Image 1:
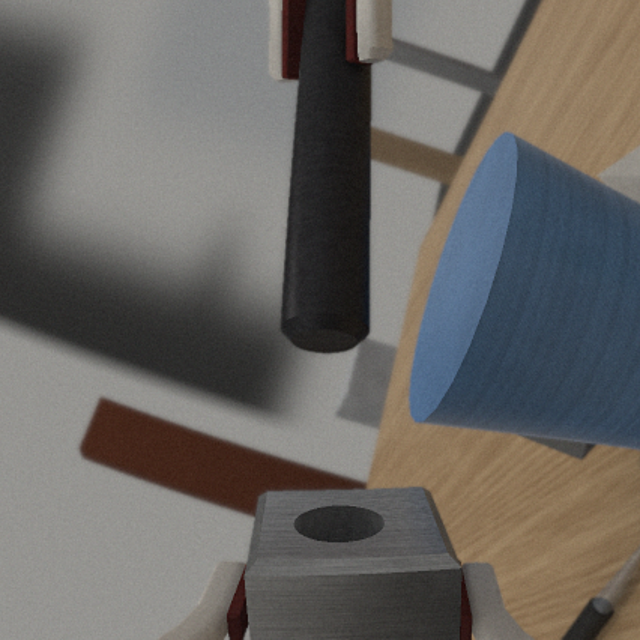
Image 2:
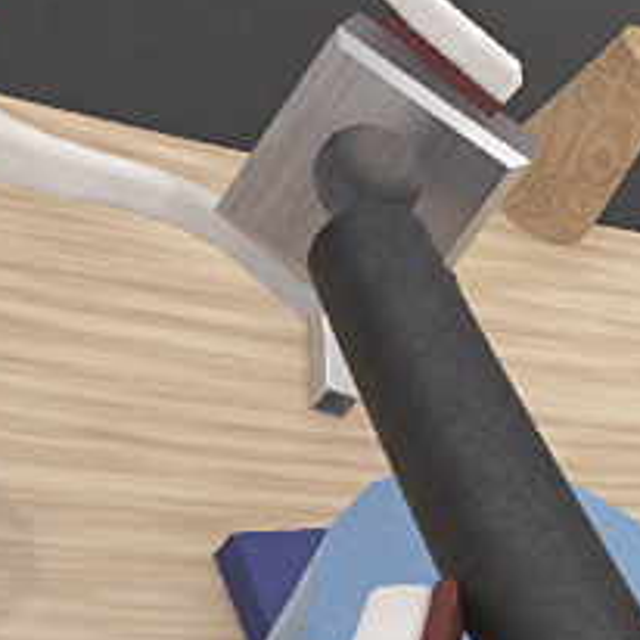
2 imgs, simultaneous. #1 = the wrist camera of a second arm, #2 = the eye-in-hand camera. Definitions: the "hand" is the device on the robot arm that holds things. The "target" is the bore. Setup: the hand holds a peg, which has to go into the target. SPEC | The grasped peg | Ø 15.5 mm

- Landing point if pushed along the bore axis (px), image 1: [329, 512]
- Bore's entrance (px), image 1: [339, 523]
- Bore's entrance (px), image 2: [366, 177]
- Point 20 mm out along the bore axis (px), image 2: [341, 211]
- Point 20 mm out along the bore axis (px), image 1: [336, 414]
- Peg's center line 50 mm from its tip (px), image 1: [333, 110]
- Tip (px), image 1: [324, 341]
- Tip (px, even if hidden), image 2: [364, 245]
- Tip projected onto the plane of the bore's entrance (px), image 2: [400, 188]
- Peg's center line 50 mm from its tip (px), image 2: [504, 528]

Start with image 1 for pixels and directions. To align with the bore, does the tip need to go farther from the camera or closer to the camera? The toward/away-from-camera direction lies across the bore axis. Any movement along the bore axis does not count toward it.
Closer

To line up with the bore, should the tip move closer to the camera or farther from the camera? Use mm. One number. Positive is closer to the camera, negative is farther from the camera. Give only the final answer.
+4.8
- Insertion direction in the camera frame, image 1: [0.01, 1.00, 0.04]

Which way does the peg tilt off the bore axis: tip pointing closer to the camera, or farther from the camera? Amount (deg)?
Closer, 31.7°

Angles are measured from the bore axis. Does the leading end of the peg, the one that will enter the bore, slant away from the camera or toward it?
toward

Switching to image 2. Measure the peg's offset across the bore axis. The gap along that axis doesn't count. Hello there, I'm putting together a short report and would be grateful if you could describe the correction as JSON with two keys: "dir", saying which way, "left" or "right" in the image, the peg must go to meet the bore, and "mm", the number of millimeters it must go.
{"dir": "left", "mm": 4.9}

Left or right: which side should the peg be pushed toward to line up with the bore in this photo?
left
